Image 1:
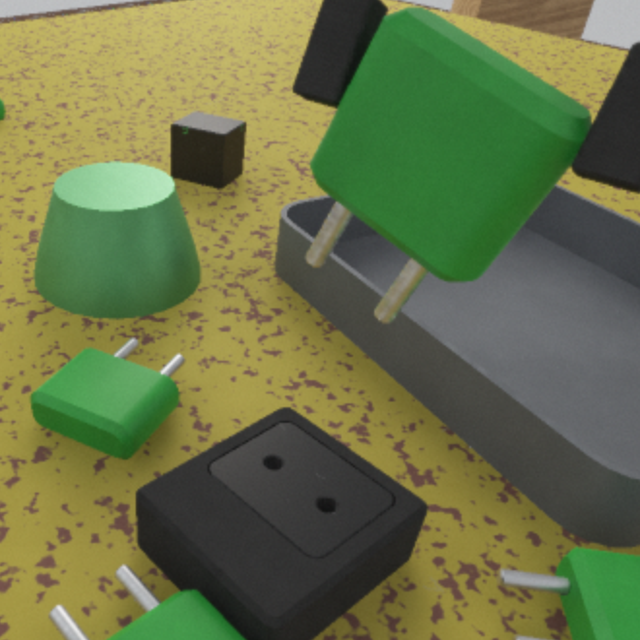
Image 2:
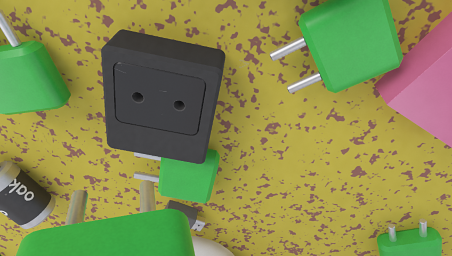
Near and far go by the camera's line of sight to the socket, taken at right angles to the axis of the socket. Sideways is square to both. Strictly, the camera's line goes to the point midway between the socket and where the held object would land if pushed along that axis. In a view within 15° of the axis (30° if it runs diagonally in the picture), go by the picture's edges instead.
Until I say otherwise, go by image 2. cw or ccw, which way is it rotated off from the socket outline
ccw
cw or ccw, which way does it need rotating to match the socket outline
cw
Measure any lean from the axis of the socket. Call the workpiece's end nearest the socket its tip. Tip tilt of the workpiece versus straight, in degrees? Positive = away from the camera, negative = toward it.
+14°
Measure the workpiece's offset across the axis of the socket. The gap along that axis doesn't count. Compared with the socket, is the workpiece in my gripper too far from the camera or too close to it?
It's too close to the camera.
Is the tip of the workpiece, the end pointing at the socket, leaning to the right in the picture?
No
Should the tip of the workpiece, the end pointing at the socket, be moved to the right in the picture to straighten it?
Yes
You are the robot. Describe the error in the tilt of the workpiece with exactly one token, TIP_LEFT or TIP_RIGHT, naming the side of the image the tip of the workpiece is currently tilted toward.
TIP_LEFT
